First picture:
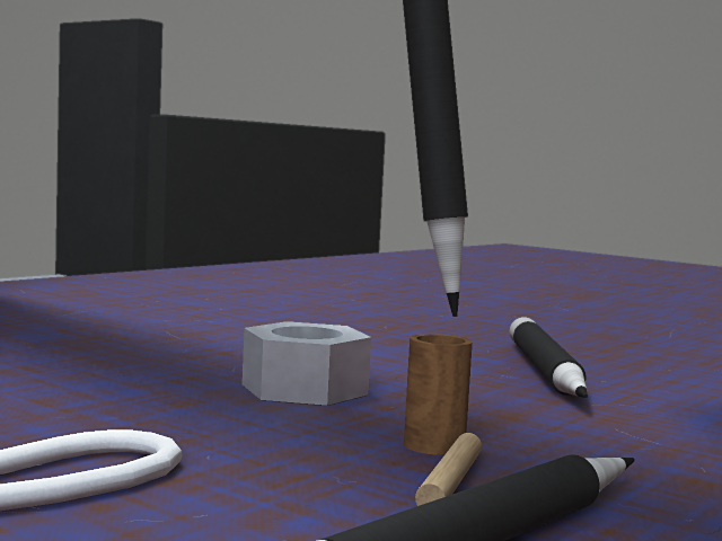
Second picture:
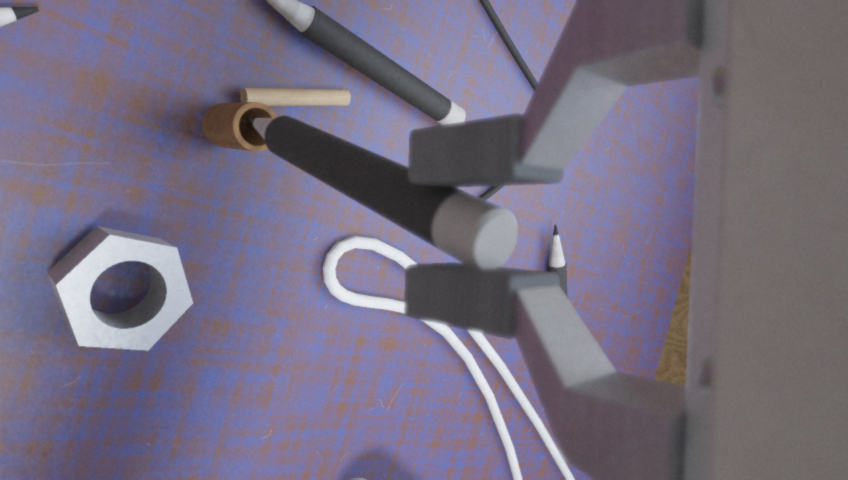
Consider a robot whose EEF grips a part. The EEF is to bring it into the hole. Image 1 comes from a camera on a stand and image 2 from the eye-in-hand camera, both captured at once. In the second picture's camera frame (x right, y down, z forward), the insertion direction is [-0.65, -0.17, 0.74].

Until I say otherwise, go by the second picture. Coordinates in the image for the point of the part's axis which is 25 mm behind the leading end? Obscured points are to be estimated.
[279, 134]
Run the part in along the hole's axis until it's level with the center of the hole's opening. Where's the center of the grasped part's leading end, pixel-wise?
[243, 119]
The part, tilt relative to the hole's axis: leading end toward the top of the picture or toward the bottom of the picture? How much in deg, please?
10° up
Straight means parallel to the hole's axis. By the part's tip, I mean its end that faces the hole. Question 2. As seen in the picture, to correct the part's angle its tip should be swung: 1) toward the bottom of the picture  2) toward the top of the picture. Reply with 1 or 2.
1
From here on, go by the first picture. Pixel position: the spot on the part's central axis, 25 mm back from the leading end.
[446, 229]
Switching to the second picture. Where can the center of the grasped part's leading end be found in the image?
[251, 119]
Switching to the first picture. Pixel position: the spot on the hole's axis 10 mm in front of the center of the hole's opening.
[443, 304]
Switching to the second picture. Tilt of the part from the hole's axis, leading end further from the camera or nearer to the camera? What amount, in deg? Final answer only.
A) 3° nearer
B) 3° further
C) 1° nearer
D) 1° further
B
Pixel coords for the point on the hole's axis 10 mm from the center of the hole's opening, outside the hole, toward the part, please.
[269, 127]
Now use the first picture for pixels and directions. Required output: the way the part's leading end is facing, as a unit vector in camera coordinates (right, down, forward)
[0.09, 1.00, 0.01]
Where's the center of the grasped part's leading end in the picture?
[455, 316]
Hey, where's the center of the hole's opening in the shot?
[441, 339]
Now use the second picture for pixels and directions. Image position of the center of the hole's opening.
[257, 127]
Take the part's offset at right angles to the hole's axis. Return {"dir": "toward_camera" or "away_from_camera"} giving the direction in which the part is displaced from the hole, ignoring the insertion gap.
{"dir": "toward_camera"}
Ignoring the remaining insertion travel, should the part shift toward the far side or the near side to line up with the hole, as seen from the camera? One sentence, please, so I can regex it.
It should shift toward the far side.
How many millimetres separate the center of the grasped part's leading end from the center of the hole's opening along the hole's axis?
6 mm
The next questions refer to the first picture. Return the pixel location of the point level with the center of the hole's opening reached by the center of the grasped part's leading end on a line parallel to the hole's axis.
[453, 337]
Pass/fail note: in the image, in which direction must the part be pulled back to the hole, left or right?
Left
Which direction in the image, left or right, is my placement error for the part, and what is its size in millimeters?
Right, 4 mm
